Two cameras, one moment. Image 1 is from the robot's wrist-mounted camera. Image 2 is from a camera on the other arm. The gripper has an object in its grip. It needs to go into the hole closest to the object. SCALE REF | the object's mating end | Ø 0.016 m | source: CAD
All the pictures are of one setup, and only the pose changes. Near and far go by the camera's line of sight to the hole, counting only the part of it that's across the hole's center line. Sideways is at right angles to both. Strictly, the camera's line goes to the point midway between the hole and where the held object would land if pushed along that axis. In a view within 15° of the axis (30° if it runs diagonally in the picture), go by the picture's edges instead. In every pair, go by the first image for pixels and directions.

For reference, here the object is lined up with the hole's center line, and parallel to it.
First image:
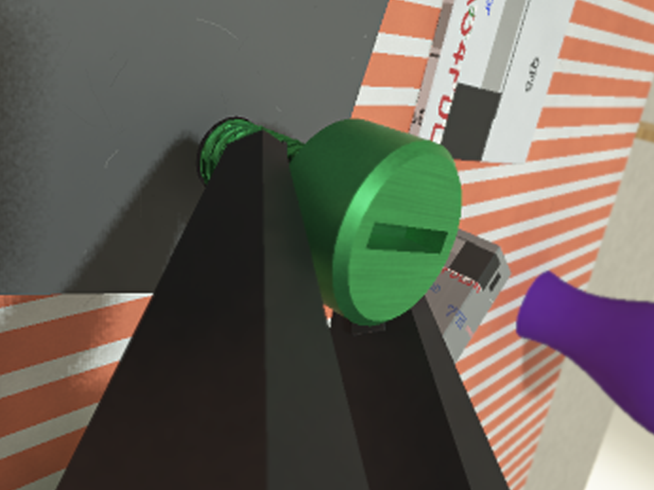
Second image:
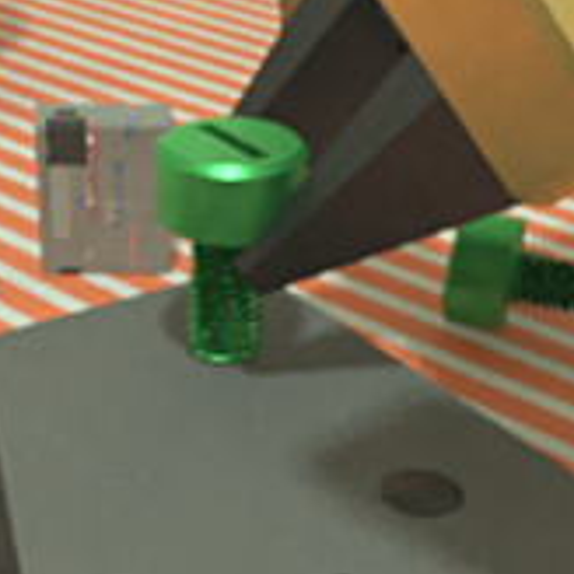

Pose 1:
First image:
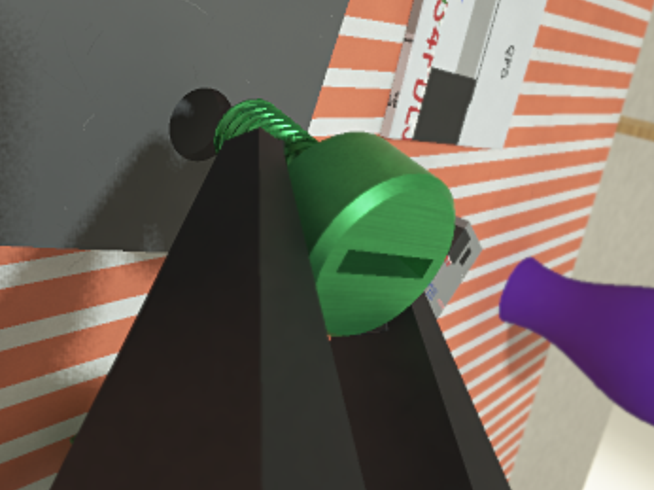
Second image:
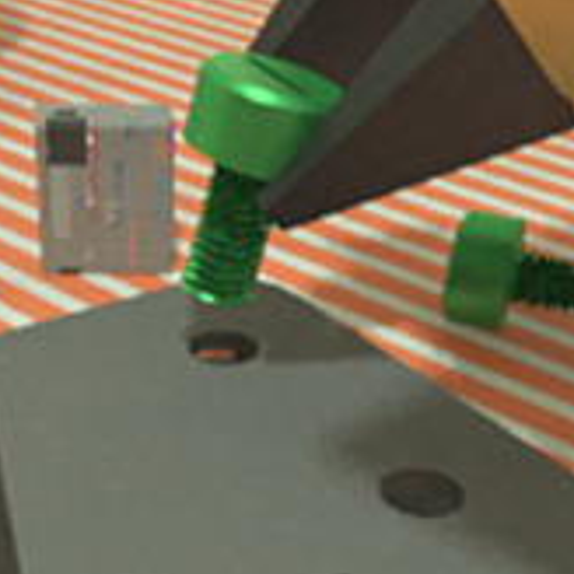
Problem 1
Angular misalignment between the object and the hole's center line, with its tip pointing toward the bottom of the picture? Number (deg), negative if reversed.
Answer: -13
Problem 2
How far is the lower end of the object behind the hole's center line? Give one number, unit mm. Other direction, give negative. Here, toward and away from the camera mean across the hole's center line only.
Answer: 0.9
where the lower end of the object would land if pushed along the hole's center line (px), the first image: (209, 117)

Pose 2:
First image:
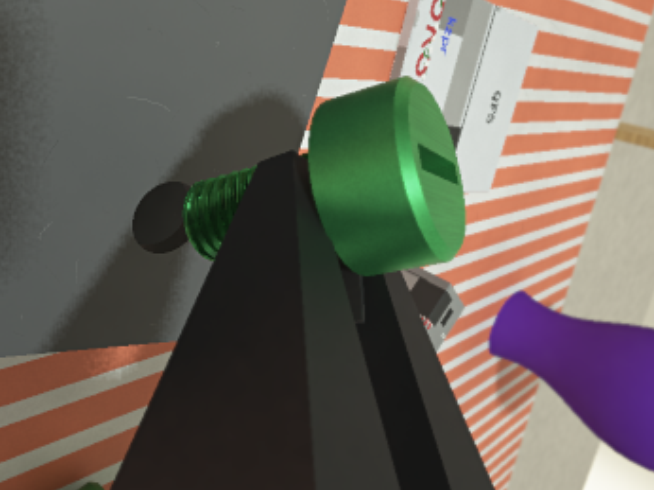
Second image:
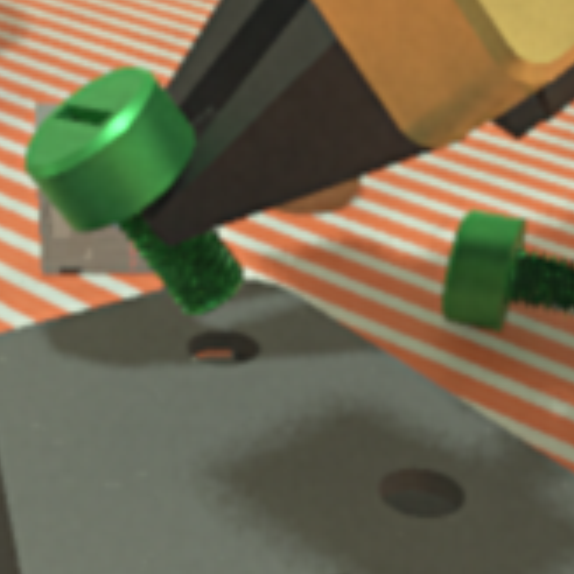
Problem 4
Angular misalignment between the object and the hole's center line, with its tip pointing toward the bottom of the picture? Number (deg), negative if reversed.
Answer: 35
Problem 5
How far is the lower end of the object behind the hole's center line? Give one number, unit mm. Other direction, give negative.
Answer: -4.1
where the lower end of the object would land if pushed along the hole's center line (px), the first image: (164, 195)
